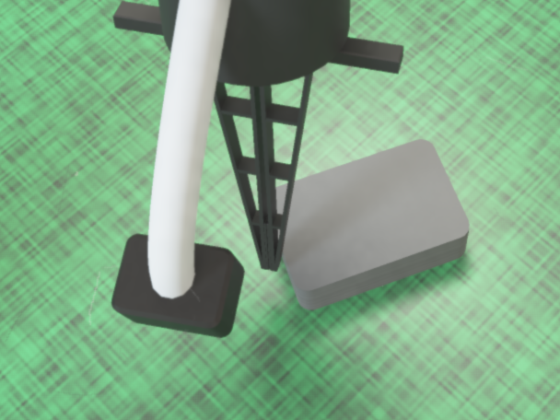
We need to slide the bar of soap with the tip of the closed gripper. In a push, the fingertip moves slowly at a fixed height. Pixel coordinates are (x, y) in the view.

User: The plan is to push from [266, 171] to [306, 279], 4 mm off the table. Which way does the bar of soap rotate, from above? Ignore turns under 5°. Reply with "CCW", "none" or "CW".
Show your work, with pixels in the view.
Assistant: In the view, it goes mostly down.
The center of mass is at [366, 223]. Projected to the push's height, it's at [367, 230].
The push's line passes left of the center of mass.
Pushing down, left of the center of mass, turns it counterclockwise.
Answer: CCW
